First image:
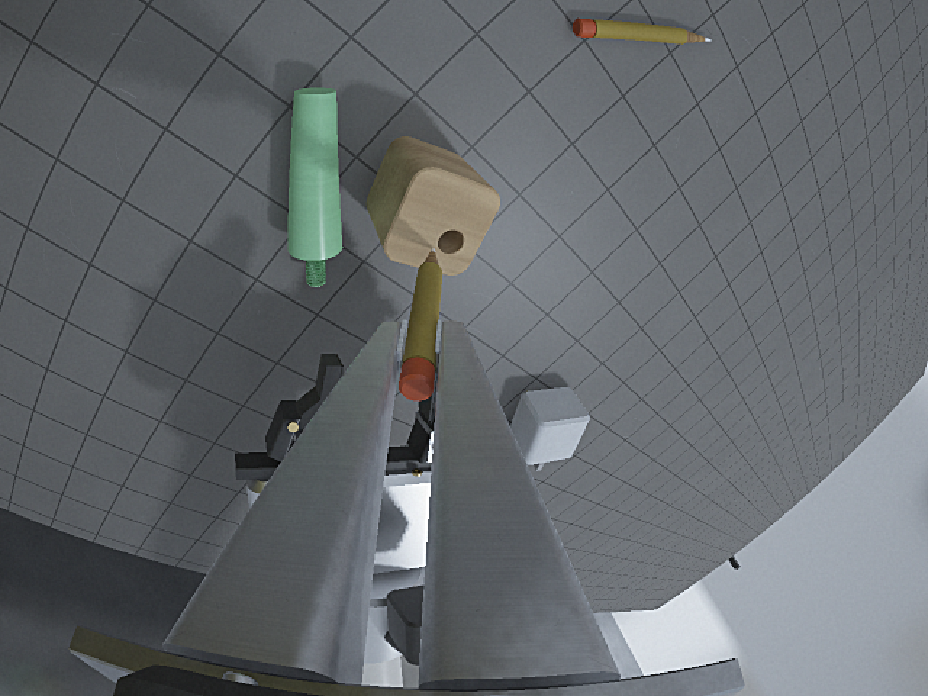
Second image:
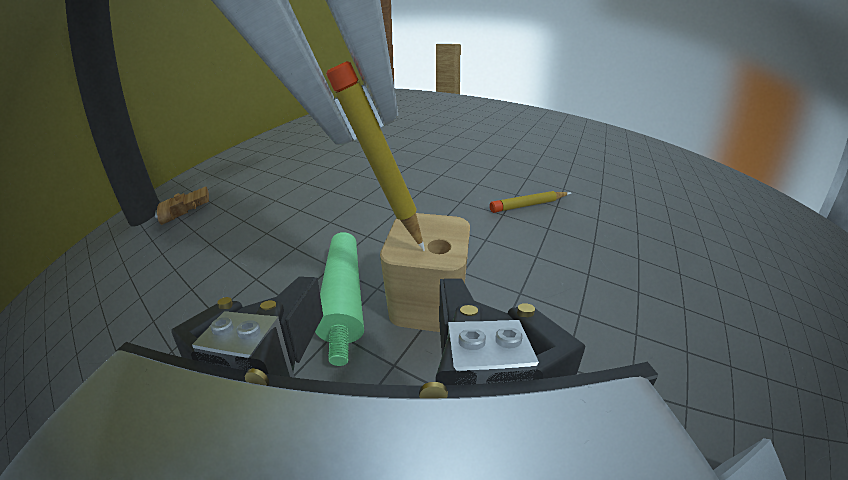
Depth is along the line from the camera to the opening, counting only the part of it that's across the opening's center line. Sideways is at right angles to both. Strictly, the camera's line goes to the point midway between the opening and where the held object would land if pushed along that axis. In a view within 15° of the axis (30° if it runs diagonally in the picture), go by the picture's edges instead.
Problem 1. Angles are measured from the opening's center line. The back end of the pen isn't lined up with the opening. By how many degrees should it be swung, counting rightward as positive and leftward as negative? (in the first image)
+14°
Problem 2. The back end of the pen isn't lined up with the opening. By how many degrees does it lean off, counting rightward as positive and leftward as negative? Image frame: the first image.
-14°
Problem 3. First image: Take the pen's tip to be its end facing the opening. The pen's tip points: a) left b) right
b
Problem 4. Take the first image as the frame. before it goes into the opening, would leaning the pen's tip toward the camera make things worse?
no
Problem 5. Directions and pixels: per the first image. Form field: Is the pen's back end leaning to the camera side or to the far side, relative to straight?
The back end leans 13° to the camera side.
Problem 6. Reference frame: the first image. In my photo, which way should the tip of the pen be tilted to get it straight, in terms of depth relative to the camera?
Toward the camera
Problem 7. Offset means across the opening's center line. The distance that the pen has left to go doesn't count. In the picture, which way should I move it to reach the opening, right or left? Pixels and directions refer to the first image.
right
